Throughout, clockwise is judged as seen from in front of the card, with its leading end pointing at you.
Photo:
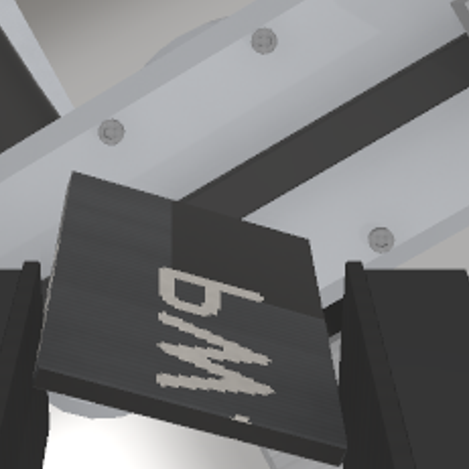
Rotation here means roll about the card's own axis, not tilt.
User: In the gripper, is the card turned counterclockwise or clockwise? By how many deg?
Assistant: 18° counterclockwise
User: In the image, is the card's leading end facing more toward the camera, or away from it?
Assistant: Away
